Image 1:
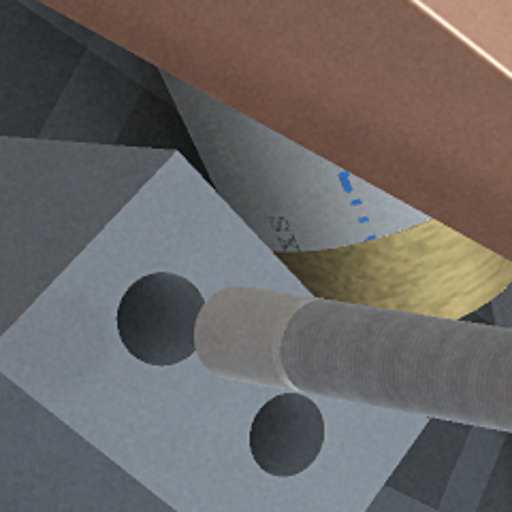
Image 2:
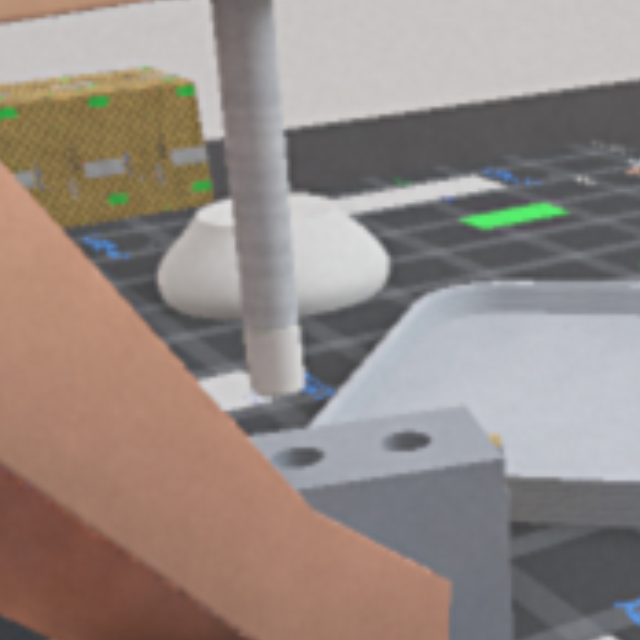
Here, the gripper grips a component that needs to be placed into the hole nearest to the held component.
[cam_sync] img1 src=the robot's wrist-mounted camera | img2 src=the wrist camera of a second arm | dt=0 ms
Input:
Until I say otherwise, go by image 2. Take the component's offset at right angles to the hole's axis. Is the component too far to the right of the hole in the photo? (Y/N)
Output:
N
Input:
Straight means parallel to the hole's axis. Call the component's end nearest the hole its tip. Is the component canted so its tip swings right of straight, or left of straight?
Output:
Left
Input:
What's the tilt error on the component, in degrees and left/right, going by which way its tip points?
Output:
3° left
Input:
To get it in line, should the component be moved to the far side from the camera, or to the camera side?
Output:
To the far side from the camera, 1.7 mm.
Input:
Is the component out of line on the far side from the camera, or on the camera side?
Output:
On the camera side, 1.7 mm.
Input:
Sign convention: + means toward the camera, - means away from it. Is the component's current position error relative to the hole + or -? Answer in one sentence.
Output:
The error is +.
